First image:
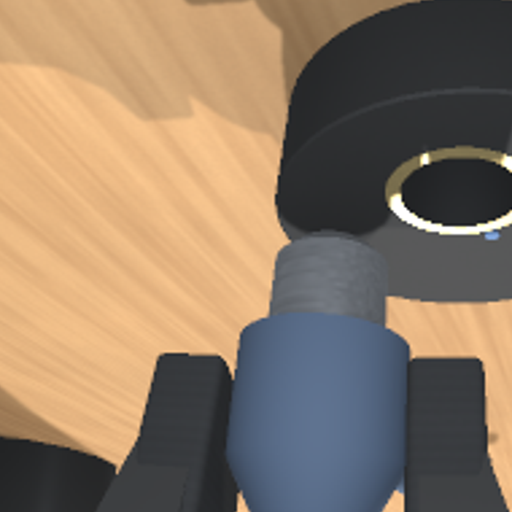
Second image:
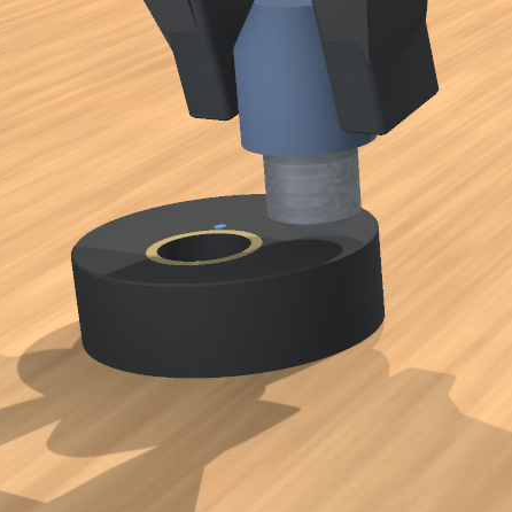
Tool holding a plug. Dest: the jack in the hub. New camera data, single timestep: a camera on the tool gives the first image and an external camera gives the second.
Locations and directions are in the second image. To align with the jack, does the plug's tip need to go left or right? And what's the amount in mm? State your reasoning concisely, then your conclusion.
Tip at (315,224), jack at (204,247)
Gap along the axis ≈ 3.4 mm
Pushed straight in, it lands at (316,244)
Its miss has a component of 112.6 px right
Scale that way ≈ 6.16 px/mm
Offset = 112.6 / 6.16 = 18.3 mm
Answer: left, 18.3 mm

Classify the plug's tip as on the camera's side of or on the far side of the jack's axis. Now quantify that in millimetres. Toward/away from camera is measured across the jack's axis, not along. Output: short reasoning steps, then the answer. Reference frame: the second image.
The second image: tip at (315,224), jack at (204,247)
The first image: tip at (333,251), jack at (461,194)
Let g be the gap along the axis, d the offset away from the second image's camera, and s the offset to the right in the second image
s ≈ 18.3 mm
In the second image it looks 1.8 mm out along the axis: 0.96 g + 0.28 d - 0.01 s = 1.8
In the first image it looks -17.3 mm across the axis (right is positive): 0.61 d - 0.79 s = -17.3
Solving: g = 3.4 mm, d = -4.7 mm
Answer: camera's side, 4.7 mm

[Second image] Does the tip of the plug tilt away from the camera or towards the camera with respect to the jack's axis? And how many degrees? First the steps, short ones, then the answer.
Tip at (315,224)
30 mm back along its center line: (302,37)
If it were straight, that would be at (299,37)
The difference has a component of 0.4 px towards the camera
At about 1.23 px/mm, that's 0.4 / 1.23 = 0.3 mm
Its tail end leans asin(0.3 / 30) = 1° that way, so its tip points away from the camera
Answer: away, 1°

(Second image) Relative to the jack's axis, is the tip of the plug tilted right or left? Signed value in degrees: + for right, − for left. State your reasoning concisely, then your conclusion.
Tip at (315,224)
30 mm back along its center line: (302,37)
If it were straight, that would be at (299,37)
The difference has a component of 2.5 px right
At about 6.47 px/mm, that's 2.5 / 6.47 = 0.4 mm
Its tail end leans asin(0.4 / 30) = 1° that way, so its tip points left
Answer: -1
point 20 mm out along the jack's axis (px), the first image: (465,342)
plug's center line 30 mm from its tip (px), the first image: (315,473)
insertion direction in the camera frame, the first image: [0.00, -0.88, 0.47]
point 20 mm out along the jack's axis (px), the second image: (191,127)
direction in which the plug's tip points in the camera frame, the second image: [0.08, 0.92, 0.38]
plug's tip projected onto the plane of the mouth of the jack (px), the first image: (335,229)
